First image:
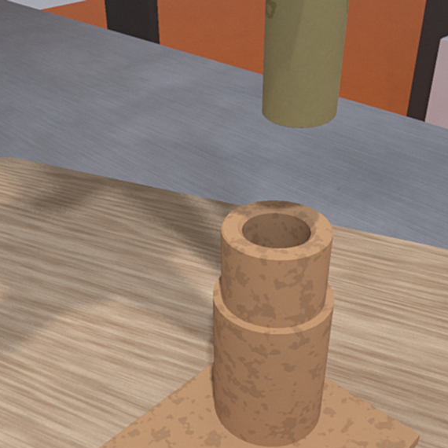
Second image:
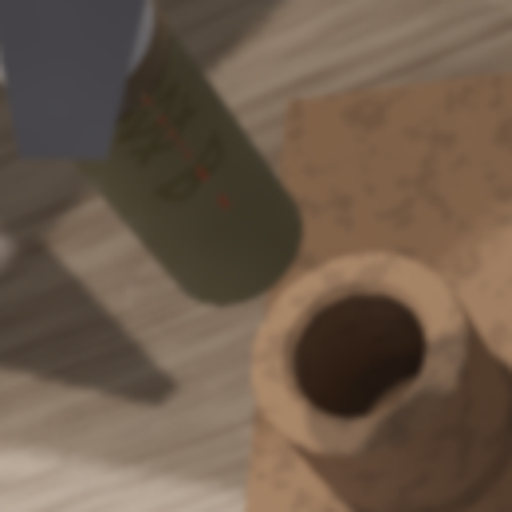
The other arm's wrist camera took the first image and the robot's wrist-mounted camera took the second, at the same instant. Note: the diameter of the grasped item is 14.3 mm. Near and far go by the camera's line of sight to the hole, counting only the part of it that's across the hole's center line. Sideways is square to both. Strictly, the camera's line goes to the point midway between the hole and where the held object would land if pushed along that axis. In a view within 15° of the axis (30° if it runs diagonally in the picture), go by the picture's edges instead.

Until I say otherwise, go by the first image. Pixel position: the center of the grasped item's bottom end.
(298, 112)
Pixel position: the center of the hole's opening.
(276, 226)
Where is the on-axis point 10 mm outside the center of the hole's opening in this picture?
(278, 187)
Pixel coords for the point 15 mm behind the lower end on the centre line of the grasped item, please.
(304, 36)
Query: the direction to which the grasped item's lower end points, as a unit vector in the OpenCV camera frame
[0.06, 0.81, 0.59]
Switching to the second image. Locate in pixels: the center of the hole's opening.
(356, 351)
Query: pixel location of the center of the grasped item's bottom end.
(237, 245)
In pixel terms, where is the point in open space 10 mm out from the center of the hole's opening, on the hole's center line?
(327, 313)
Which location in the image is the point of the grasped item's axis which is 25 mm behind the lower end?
(132, 111)
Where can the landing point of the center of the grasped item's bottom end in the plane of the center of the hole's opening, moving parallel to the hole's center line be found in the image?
(324, 355)
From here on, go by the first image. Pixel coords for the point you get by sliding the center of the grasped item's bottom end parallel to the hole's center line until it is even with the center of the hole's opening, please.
(290, 232)
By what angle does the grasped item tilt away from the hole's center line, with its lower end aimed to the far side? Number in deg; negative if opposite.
+3
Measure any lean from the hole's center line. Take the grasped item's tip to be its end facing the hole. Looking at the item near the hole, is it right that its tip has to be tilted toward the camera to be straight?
Yes
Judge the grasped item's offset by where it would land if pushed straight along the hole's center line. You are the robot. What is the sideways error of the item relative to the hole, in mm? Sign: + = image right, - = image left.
+3.1 mm
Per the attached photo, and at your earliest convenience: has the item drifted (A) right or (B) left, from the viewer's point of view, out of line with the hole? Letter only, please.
A
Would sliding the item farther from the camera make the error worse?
No
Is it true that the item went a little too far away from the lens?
No
